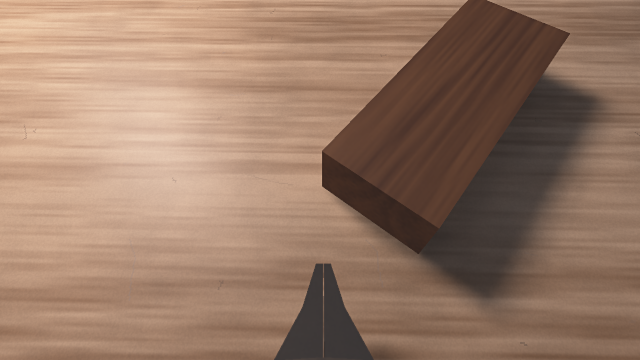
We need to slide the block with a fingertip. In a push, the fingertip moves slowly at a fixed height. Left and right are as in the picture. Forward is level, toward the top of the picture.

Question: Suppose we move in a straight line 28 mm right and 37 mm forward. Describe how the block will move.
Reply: It slides along with almost no turn.
